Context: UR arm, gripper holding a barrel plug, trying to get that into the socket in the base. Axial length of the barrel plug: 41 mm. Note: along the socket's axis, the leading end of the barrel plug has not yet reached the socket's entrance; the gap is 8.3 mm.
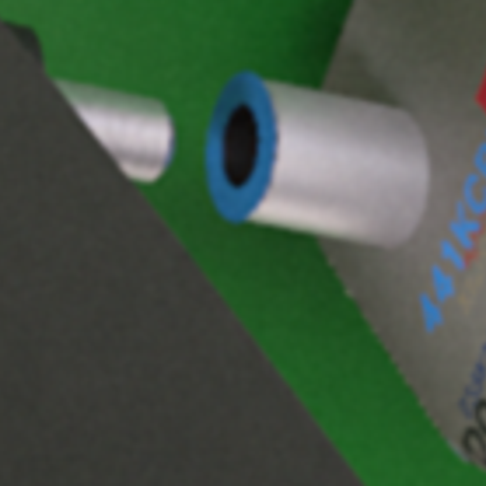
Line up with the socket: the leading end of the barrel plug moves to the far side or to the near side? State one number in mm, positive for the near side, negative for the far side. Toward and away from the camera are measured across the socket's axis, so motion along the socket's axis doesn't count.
-5.1
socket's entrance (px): (240, 145)
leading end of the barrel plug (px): (162, 142)
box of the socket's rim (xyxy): [221, 103, 260, 188]
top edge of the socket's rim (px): (244, 103)
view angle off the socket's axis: 63°
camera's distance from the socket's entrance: 13.2 cm
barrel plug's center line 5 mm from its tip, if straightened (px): (95, 128)
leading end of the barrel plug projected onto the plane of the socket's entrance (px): (273, 165)
